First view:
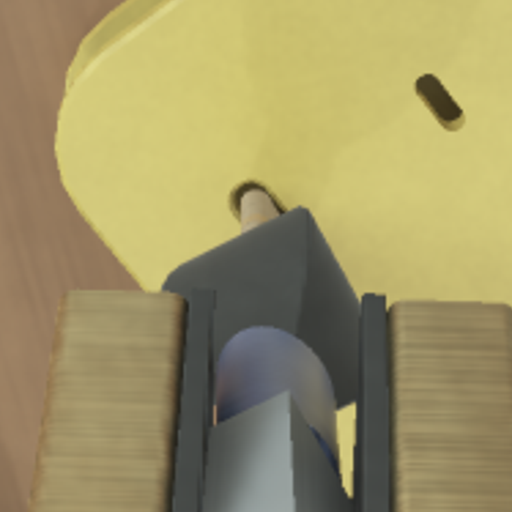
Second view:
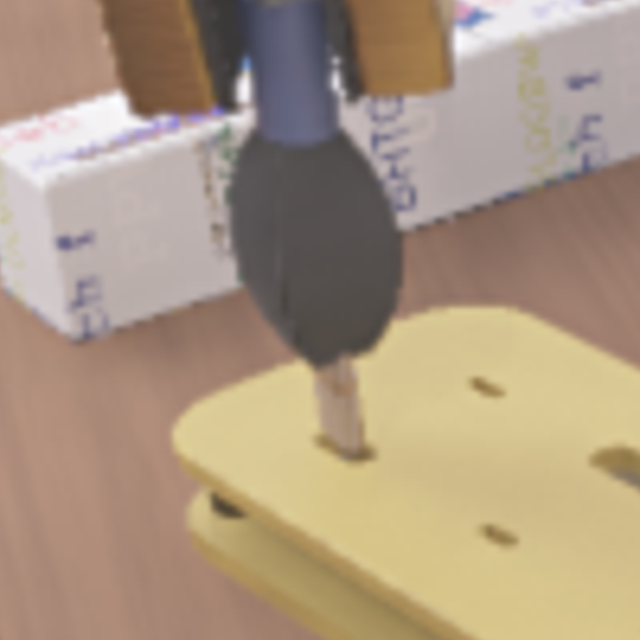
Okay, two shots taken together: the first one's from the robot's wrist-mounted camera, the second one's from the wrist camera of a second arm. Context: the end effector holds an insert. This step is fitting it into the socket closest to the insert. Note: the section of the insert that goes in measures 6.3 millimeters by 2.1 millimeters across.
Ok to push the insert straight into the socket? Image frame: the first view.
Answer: Not yet. Roll the insert 9 degrees counterclockwise, as seen from its back end. Then guide it straight in.

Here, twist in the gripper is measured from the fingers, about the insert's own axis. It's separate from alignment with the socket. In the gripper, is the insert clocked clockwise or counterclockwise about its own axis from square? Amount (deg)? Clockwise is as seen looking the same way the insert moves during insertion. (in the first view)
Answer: 29 degrees counterclockwise
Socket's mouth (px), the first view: (269, 224)
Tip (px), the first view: (269, 228)
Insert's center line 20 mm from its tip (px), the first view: (274, 342)
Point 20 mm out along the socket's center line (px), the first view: (273, 337)
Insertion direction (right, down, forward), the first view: [0.00, -0.37, 0.93]
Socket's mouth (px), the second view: (344, 446)
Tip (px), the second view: (343, 436)
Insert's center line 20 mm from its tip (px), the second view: (310, 210)
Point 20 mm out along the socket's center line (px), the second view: (312, 220)
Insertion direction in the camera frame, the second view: [0.06, 0.82, 0.57]
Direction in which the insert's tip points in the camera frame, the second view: [0.06, 0.82, 0.57]
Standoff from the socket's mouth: 1 mm
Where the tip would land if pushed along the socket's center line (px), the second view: (344, 445)
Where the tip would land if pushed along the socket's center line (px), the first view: (269, 223)
